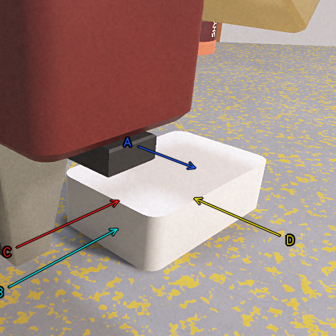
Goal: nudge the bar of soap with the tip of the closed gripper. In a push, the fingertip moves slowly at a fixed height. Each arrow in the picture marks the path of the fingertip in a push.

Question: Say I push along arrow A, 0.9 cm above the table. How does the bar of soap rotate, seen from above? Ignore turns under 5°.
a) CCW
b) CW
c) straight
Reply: b

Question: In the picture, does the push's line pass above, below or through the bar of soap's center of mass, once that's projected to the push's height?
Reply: Above it

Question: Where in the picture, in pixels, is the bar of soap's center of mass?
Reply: [167, 189]

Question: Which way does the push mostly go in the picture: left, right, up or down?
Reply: right

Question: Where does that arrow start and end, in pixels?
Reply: From [138, 146] to [194, 167]
